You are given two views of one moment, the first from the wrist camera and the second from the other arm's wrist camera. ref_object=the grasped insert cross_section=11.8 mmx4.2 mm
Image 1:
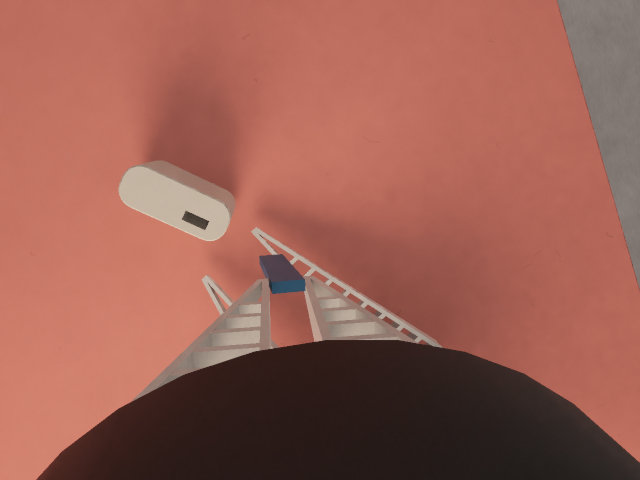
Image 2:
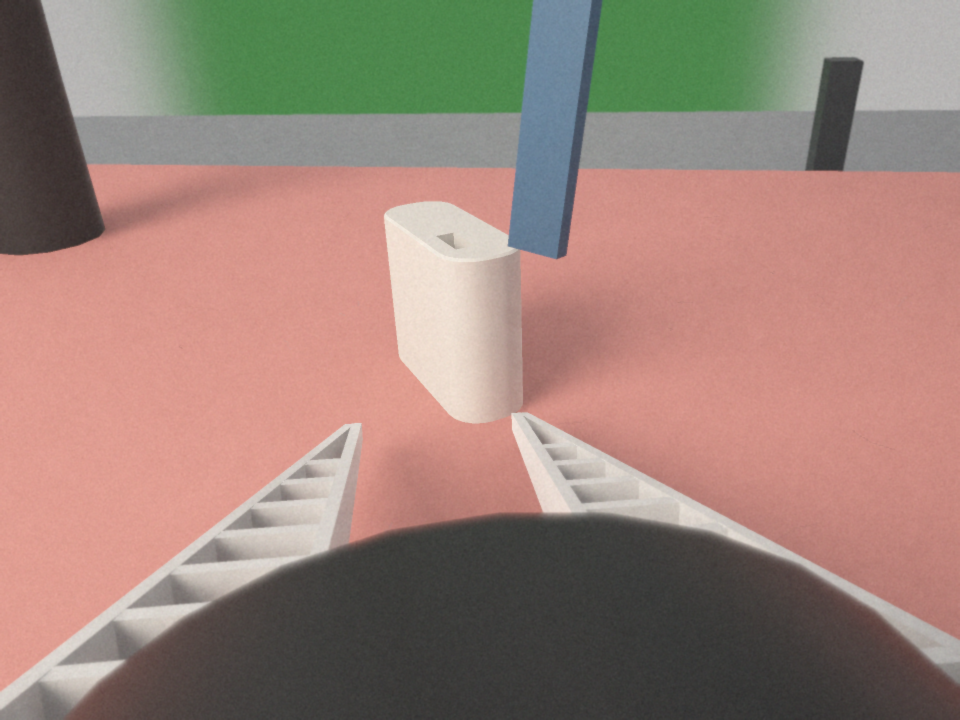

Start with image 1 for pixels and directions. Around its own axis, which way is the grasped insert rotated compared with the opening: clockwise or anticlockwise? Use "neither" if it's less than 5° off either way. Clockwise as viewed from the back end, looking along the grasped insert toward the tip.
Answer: Anticlockwise
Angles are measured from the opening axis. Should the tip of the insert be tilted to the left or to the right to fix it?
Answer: The tip should be tilted to the right.
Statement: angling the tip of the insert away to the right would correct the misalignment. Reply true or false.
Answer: true
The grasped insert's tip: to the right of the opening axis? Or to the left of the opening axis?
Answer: Right
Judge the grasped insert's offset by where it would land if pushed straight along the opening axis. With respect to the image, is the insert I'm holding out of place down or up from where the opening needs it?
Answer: down
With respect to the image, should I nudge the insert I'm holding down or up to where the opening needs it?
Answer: up
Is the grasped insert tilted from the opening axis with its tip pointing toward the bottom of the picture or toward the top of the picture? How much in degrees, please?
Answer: Down, 7°
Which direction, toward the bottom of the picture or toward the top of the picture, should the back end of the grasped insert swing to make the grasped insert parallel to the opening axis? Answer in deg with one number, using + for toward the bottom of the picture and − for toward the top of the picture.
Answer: 7
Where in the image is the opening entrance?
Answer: (195, 220)
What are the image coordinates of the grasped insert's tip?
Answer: (271, 259)
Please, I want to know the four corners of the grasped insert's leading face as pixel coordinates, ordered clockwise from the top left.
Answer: (259, 255), (282, 254), (282, 262), (259, 264)
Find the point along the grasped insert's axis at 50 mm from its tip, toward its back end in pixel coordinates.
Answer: (281, 275)
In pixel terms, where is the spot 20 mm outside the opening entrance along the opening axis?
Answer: (189, 228)
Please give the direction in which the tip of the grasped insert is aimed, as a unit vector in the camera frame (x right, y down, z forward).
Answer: [-0.17, -0.09, 0.98]
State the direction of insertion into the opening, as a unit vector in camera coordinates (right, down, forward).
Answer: [-0.11, -0.21, 0.97]
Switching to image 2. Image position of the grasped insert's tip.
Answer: (536, 251)
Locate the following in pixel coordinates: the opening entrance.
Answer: (454, 240)
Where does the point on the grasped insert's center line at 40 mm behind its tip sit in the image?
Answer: (562, 40)
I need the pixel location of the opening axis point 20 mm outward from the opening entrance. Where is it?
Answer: (449, 163)
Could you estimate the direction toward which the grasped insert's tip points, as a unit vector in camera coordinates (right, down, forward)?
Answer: [-0.09, 0.91, 0.41]
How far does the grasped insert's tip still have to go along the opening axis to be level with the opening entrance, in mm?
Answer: 10 mm
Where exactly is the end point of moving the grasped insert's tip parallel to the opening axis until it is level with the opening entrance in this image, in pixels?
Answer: (537, 293)
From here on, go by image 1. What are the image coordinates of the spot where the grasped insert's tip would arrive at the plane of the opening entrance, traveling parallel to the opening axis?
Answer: (270, 254)
